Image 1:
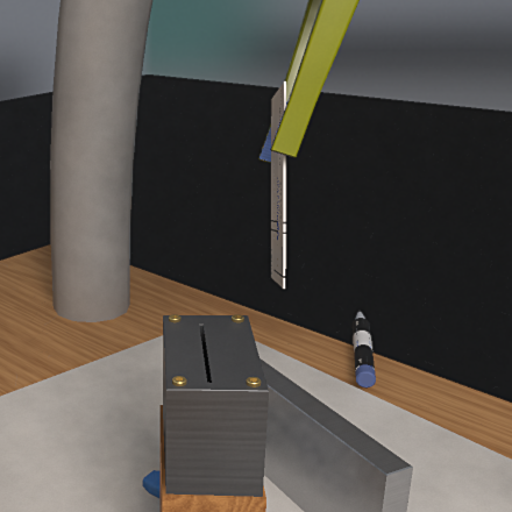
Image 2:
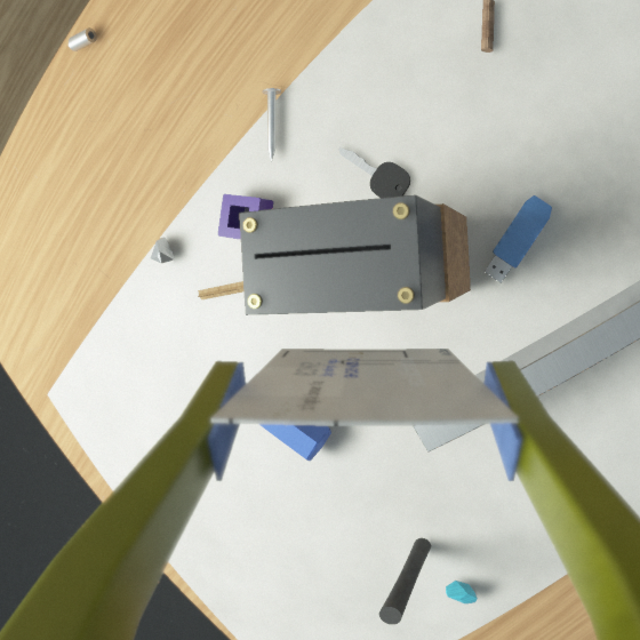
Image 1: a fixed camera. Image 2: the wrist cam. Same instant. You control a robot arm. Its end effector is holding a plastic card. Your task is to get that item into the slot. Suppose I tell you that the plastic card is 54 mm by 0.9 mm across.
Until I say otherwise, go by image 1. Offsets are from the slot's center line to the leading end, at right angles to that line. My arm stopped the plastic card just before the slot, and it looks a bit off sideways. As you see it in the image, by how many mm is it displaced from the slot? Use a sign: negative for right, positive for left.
-30.3 mm
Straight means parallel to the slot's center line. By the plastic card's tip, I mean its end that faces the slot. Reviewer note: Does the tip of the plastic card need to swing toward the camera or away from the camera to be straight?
The tip needs to swing 17° away from the camera.
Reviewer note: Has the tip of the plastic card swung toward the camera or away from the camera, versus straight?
The tip has swung 17° toward the camera.
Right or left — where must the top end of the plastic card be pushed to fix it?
It must be pushed to the right.
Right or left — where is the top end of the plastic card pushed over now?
It is pushed over to the left.
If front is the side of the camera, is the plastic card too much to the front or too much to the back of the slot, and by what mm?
Too much to the back, 27.1 mm.
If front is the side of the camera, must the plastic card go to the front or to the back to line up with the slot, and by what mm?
To the front, 27.1 mm.
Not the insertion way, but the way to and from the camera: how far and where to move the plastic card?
27.1 mm closer to the camera
